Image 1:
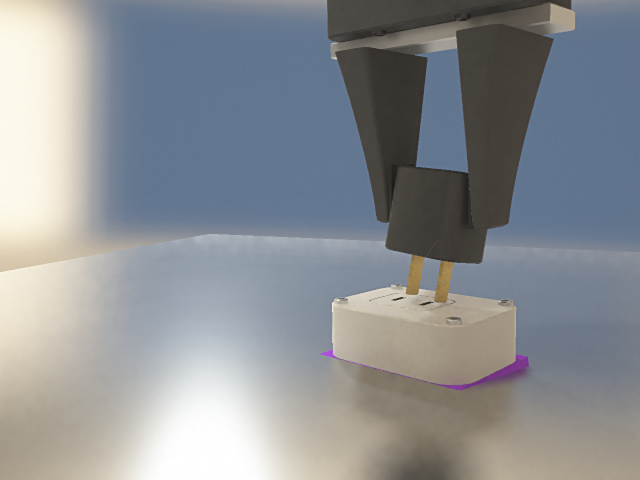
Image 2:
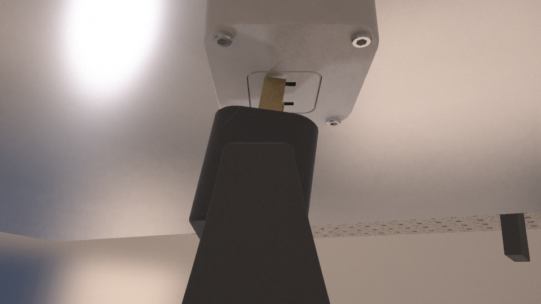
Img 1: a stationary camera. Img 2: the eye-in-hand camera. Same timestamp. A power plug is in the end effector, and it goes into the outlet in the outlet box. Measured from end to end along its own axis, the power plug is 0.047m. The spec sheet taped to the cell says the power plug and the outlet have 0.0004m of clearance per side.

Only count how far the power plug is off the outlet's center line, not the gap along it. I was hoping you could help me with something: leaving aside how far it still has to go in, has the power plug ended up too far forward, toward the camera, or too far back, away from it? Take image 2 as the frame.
forward
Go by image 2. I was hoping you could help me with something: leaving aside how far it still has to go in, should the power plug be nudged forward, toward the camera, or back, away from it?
back
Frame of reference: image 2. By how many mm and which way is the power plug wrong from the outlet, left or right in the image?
3 mm left
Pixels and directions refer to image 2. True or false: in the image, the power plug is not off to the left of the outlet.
False
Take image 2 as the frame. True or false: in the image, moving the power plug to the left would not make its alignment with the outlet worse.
False
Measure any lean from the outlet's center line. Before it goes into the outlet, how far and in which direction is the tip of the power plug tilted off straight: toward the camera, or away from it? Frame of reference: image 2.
5° away from the camera
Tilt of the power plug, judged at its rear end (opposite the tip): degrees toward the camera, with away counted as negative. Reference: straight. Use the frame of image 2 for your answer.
5°
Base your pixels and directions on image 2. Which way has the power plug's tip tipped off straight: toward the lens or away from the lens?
Away from the lens, by 5°.
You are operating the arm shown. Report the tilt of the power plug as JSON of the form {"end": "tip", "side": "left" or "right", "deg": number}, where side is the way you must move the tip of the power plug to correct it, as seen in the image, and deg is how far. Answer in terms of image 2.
{"end": "tip", "side": "left", "deg": 9}
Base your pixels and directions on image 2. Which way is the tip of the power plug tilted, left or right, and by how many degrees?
Right, 9 degrees
